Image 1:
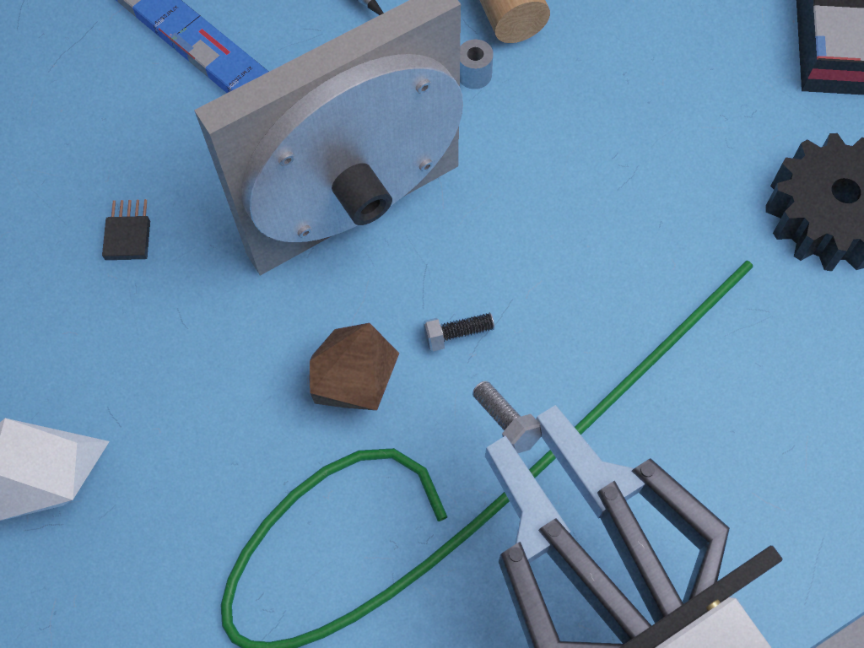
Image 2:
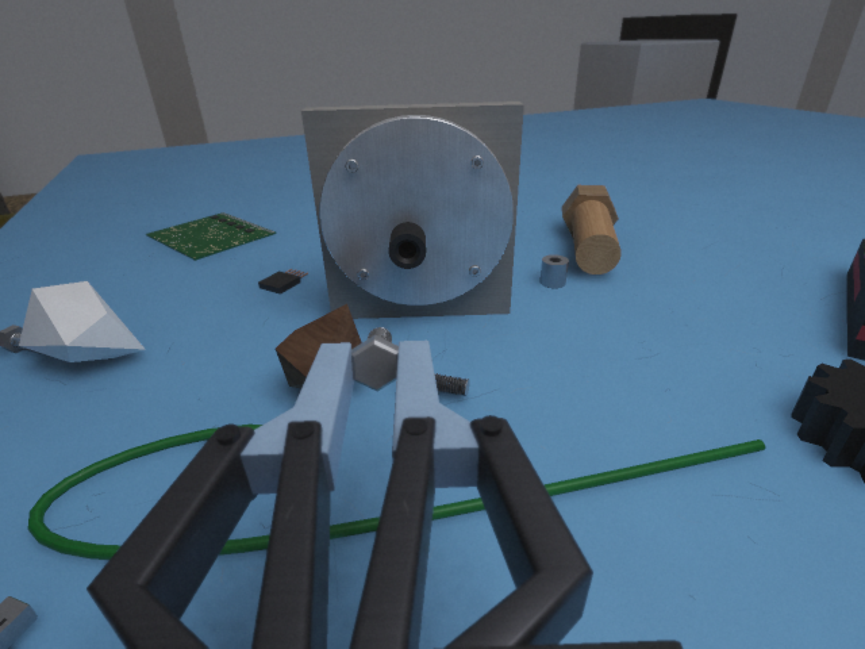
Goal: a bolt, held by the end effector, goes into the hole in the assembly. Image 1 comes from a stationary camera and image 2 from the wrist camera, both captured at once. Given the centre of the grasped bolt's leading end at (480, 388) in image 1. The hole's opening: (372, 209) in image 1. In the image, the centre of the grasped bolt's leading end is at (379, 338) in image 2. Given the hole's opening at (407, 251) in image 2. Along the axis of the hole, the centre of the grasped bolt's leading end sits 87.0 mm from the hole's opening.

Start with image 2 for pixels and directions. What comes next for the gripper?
Swing the bolt's tail end 18° farther from the camera, pivoting on its leading end. Move the bolt 7 mm right and 6 mm farther from the camera. Then push it straight in.
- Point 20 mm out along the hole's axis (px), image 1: (399, 248)
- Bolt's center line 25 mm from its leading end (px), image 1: (522, 434)
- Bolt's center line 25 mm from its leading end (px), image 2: (376, 363)
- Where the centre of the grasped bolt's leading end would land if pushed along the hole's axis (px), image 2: (392, 239)
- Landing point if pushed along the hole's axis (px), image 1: (357, 209)

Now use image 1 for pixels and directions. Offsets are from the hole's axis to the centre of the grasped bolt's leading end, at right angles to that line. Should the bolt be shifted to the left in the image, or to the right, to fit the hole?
It should be shifted to the right.

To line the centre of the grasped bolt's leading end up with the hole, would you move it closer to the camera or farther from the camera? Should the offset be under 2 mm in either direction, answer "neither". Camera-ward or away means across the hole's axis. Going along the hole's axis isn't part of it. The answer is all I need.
Farther
